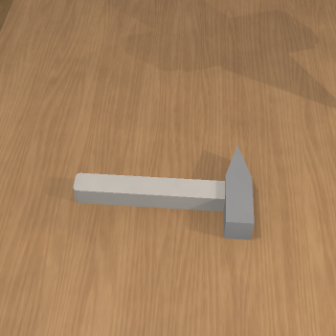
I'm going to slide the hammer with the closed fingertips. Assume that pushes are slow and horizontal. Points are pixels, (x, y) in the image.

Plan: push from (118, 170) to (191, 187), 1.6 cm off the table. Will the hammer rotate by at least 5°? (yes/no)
yes
